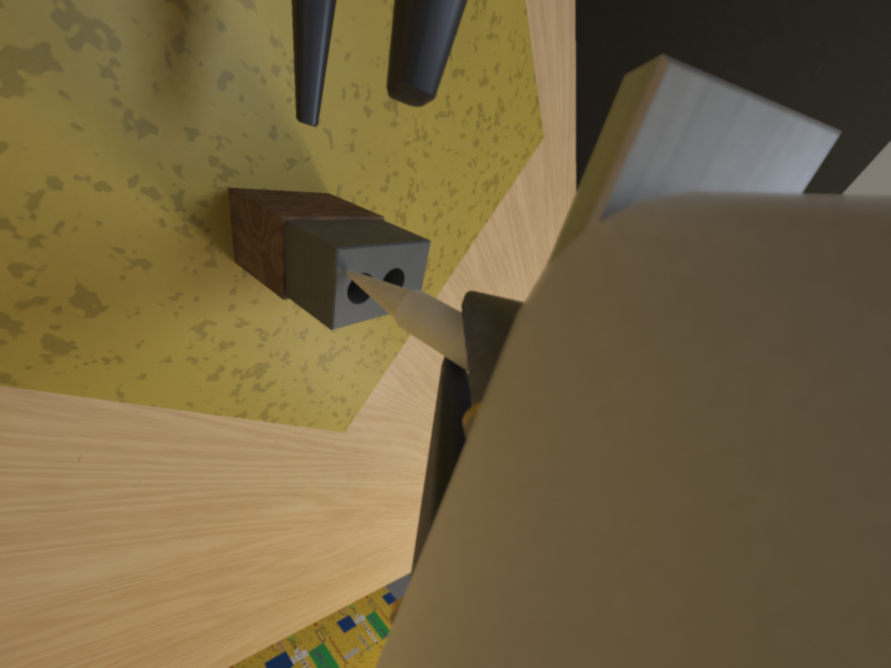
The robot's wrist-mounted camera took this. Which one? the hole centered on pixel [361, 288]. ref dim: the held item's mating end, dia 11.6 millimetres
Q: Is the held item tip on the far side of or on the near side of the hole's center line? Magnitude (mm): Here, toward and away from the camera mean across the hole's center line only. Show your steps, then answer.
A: Tip at x=349, y=272, hole at x=361, y=288
Gap along the axis ≈ 1.6 mm
Pushed straight in, it lands at x=346, y=271
Its miss has a component of 21.5 px to the near side
Scale that way ≈ 1.94 px/mm
Offset = 21.5 / 1.94 = 11.1 mm
Final answer: Near side, 11.1 mm

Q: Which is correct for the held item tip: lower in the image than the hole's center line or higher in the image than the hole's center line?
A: Higher

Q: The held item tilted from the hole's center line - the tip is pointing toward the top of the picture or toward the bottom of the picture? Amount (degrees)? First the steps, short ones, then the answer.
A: Tip at x=349, y=272
50 mm back along its center line: x=450, y=332
If it were straight, that would be at x=450, y=332
The difference has a component of 0.0 px toward the top of the picture
At about 3.31 px/mm, that's 0.0 / 3.31 = 0.0 mm
Its back end leans asin(0.0 / 50) = 0° that way
Final answer: 0°

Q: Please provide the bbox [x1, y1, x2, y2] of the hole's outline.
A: [347, 272, 374, 304]

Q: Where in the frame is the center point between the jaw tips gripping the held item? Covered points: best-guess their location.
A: x=462, y=333

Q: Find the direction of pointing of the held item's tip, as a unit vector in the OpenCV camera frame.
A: [-0.75, -0.45, 0.49]

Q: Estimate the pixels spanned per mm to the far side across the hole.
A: 1.8

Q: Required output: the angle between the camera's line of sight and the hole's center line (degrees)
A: 45°

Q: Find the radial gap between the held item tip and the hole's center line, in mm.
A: 11.4 mm
